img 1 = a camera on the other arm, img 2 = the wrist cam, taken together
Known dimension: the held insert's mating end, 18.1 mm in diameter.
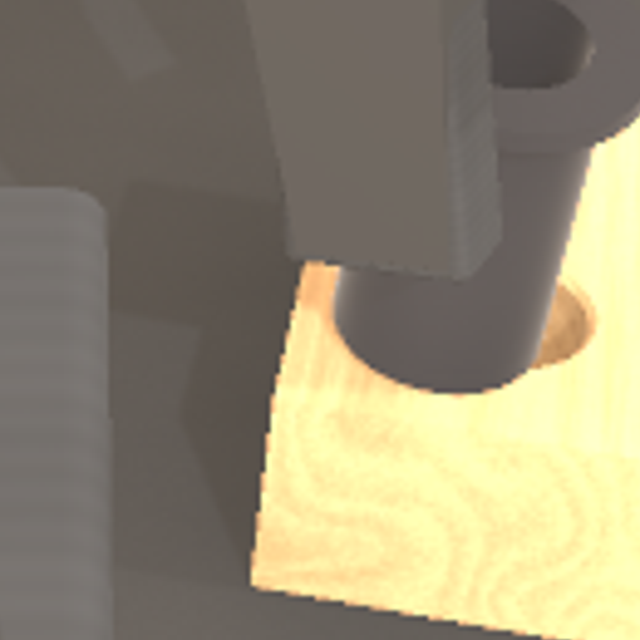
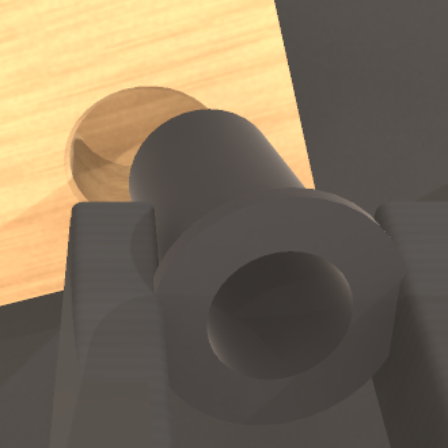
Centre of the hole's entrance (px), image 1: [481, 304]
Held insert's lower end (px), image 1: [436, 320]
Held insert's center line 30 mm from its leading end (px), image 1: [504, 46]
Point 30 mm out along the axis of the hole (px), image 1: [530, 2]
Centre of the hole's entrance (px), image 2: [146, 160]
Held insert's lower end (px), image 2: [202, 178]
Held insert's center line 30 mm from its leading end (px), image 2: [276, 310]
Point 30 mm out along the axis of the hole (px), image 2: [165, 315]
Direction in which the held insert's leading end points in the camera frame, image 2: [-0.11, -0.40, 0.91]
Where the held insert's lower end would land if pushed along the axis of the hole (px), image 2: [200, 172]
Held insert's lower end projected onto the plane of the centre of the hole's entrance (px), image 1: [434, 335]
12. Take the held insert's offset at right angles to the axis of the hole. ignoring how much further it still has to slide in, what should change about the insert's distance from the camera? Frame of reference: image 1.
make it farther
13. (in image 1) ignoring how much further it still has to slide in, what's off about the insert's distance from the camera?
it's too close
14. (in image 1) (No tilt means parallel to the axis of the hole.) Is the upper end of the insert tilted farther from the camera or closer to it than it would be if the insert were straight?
closer
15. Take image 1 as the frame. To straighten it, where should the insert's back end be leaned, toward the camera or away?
It should be leaned away from the camera.
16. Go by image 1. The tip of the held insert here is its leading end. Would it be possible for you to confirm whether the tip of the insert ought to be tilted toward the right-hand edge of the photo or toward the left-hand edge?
It ought to be tilted toward the right-hand edge.
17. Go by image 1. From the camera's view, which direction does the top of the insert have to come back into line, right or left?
Left
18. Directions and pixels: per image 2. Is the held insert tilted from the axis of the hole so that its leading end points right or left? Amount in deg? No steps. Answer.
Left, 8°
